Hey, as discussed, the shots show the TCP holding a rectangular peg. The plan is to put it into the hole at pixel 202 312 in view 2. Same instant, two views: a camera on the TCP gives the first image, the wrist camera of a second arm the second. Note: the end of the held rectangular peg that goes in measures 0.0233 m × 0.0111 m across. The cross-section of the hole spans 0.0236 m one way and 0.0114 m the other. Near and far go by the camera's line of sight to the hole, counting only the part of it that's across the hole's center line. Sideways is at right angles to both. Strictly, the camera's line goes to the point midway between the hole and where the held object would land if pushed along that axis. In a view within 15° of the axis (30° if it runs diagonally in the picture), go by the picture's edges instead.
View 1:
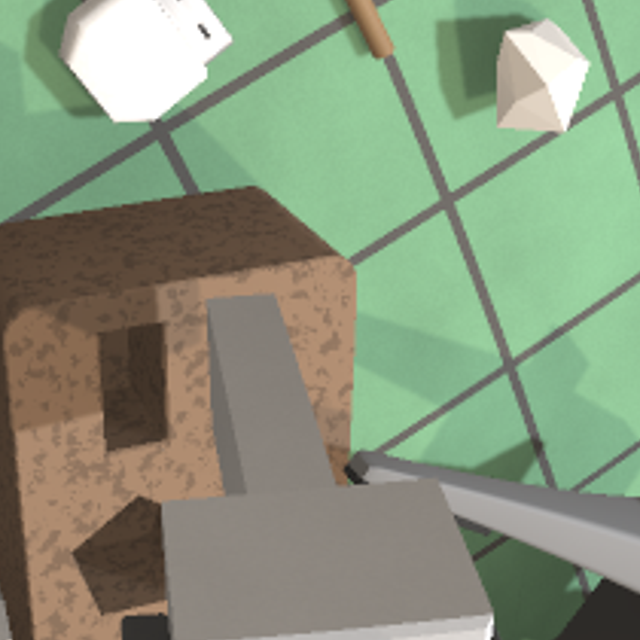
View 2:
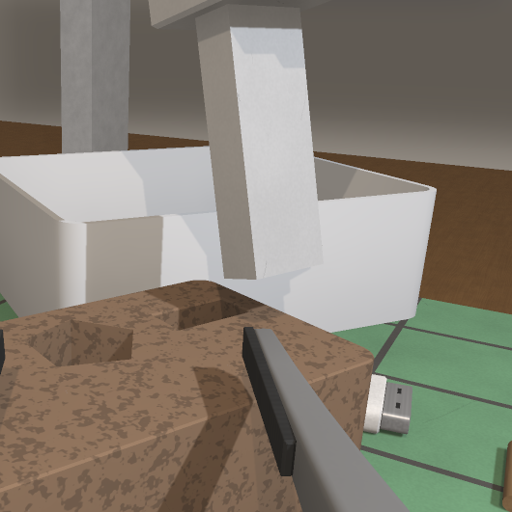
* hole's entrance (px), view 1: (134, 390)
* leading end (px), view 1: (242, 360)
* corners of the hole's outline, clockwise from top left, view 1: (98, 335), (163, 323), (167, 441), (105, 453)
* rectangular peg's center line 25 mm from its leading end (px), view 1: (262, 439)
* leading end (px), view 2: (274, 271)
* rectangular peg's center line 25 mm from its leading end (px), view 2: (263, 169)
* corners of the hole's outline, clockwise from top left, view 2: (152, 314), (221, 297), (250, 310), (179, 329)
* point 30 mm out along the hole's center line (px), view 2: (208, 200)
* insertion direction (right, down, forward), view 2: [-0.01, 0.94, 0.34]
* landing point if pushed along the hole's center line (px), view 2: (269, 323)
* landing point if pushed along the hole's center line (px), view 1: (212, 324)
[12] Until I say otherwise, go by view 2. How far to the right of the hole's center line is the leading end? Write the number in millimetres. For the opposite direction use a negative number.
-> 17
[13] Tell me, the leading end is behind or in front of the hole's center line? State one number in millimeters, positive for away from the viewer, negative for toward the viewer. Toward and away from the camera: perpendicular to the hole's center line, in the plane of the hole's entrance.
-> -4
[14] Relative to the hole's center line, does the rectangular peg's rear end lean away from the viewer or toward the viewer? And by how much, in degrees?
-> 11° away
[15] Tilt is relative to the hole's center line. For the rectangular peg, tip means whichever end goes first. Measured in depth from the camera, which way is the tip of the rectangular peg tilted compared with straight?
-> Toward the camera
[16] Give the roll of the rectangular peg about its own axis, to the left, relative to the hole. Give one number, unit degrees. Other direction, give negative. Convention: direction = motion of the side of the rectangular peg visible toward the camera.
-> -2
